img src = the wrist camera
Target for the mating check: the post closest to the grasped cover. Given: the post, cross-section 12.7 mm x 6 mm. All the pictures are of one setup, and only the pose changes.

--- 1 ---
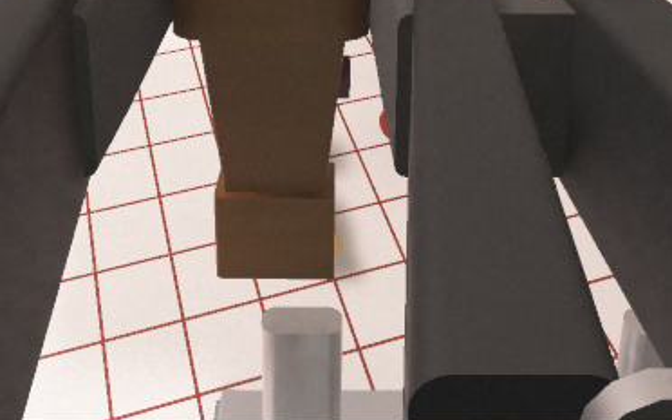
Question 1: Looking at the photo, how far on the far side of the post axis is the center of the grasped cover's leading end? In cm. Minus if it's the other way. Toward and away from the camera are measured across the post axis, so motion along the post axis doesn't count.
0.30

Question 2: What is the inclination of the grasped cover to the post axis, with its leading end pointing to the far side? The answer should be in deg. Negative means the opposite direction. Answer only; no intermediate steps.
-2

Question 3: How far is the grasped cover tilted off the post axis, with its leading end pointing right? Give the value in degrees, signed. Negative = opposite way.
0

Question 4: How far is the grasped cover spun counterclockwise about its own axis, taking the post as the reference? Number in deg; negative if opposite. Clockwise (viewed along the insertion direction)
-1

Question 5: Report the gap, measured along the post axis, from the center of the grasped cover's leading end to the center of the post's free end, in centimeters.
0.93

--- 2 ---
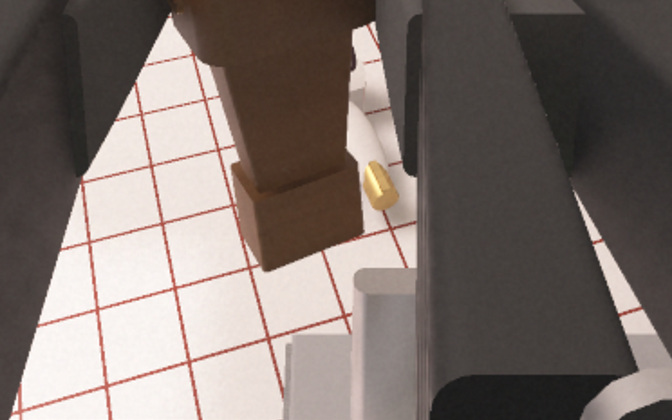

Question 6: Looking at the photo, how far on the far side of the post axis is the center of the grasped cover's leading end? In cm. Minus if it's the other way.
0.00

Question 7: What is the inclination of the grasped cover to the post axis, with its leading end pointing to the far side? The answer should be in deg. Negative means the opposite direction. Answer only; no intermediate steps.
1

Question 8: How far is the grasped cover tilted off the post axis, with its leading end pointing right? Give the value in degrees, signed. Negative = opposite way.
5

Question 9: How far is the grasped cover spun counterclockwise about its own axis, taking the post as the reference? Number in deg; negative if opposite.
25

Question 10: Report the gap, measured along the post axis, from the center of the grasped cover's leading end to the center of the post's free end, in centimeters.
0.91

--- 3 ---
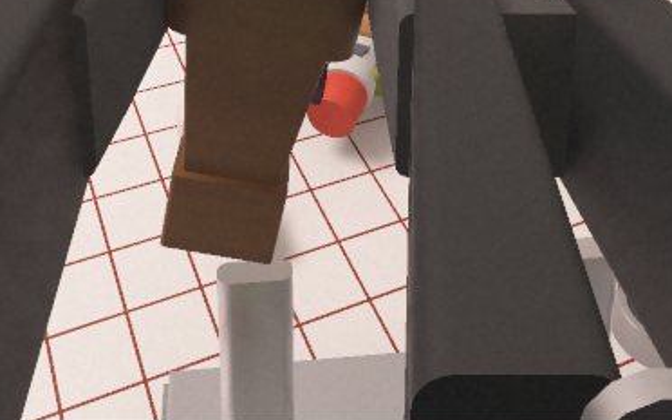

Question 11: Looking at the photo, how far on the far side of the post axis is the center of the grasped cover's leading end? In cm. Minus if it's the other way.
-0.13

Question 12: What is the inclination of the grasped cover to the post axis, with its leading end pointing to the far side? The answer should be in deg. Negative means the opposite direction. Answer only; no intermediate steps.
8

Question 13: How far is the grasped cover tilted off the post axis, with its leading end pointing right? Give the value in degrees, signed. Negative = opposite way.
-11

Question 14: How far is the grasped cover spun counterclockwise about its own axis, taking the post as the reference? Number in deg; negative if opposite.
-7

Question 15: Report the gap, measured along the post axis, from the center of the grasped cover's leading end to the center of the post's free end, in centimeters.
0.84

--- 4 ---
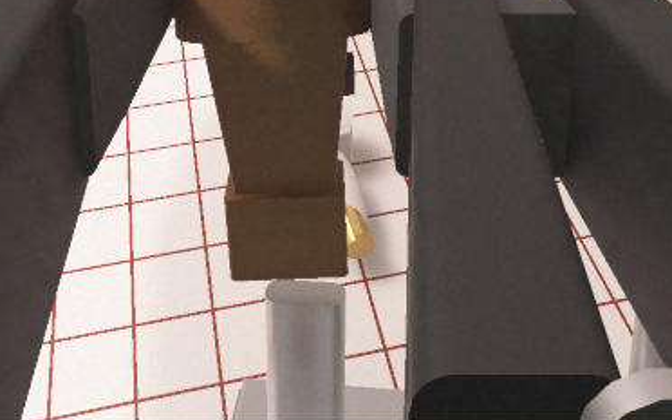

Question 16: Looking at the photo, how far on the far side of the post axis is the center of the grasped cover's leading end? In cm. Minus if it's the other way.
0.04

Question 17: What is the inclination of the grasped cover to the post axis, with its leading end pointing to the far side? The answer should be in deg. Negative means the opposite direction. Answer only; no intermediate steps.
0

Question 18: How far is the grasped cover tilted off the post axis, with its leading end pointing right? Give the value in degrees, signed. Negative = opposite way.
3

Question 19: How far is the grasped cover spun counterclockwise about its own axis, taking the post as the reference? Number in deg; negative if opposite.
6

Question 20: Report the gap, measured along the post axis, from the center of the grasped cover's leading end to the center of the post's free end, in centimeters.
0.59

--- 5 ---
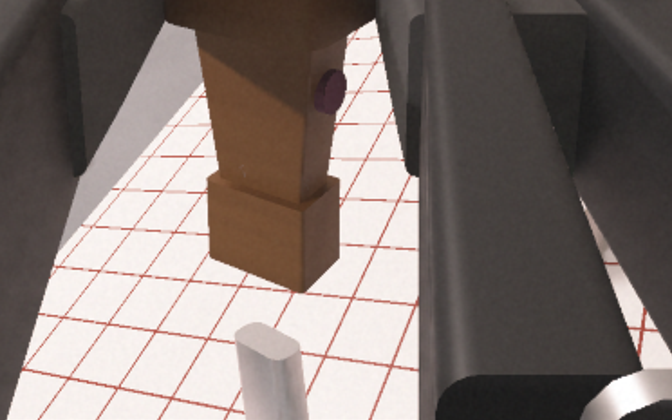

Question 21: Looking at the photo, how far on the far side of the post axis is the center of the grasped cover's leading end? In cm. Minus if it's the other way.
-0.49

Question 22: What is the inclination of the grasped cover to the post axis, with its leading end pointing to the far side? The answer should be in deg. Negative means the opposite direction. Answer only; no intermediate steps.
7

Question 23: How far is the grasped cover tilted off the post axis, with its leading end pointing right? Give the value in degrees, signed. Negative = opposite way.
-5

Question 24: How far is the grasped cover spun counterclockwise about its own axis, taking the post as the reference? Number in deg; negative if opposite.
13

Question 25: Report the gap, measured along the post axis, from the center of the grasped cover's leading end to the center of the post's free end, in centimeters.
1.67

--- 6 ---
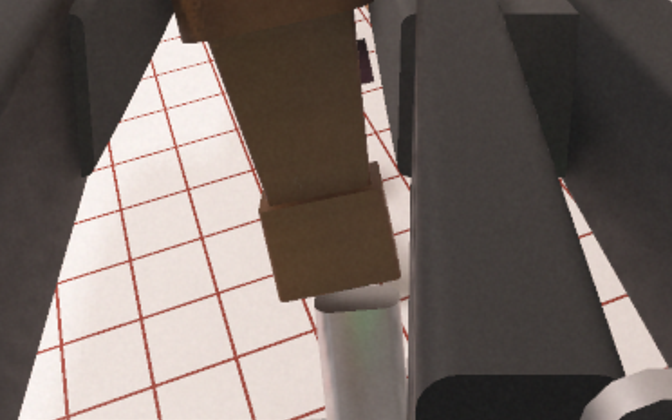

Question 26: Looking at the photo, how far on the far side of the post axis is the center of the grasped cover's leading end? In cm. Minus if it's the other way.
0.07

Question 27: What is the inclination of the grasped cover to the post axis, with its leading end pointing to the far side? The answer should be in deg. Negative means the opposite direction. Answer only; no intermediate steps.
-5

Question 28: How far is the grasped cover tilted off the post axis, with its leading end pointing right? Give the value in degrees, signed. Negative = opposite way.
7

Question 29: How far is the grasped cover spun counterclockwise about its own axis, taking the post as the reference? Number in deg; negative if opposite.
0

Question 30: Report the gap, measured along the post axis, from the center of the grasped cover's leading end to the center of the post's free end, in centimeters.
0.39

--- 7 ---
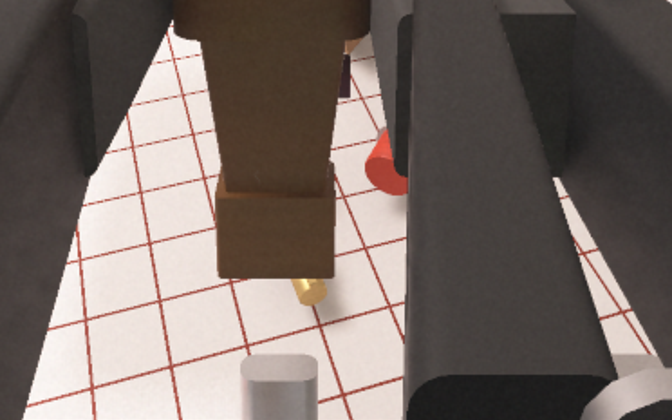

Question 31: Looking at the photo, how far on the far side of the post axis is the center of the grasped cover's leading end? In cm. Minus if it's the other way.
0.00

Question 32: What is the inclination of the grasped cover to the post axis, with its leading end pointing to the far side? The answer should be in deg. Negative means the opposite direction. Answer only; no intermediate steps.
0

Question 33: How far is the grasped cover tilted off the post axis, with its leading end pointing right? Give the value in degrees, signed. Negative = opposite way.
0

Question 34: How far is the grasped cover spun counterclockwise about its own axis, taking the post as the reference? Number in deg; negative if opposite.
0

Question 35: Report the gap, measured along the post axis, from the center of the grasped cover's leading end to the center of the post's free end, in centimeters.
2.03

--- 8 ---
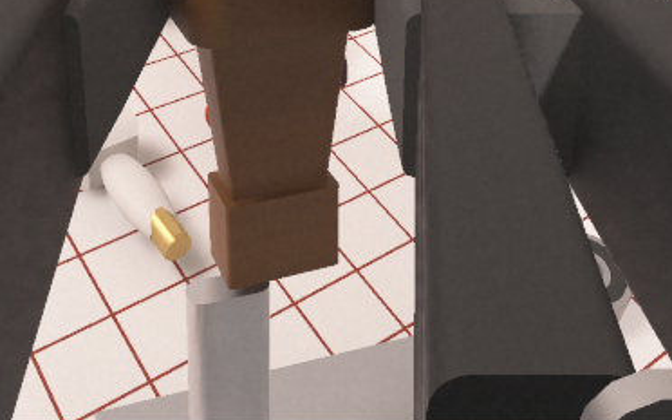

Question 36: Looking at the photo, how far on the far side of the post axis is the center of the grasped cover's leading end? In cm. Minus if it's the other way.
0.39

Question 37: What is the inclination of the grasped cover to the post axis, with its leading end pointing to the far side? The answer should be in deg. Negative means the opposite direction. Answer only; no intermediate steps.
0

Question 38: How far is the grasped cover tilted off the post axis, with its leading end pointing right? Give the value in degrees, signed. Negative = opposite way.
1

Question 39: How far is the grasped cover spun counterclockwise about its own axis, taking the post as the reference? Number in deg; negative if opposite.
2

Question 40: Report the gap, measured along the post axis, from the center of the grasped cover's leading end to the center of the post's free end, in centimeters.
0.19
